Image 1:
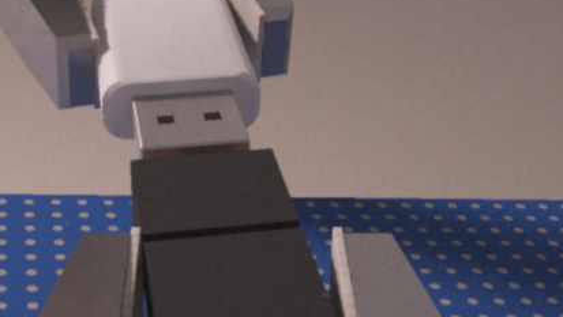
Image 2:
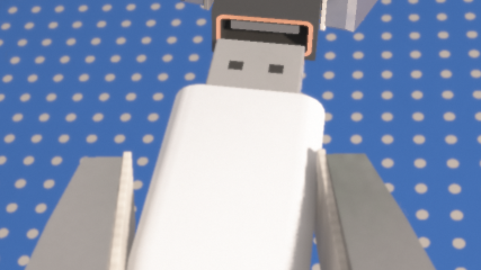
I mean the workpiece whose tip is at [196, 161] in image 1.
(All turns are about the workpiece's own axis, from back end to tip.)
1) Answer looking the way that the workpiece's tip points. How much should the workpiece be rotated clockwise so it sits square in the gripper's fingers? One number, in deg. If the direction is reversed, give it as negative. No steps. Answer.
0
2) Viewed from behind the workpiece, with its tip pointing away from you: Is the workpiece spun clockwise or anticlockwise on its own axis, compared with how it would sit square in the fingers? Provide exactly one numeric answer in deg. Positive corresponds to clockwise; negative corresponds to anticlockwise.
0
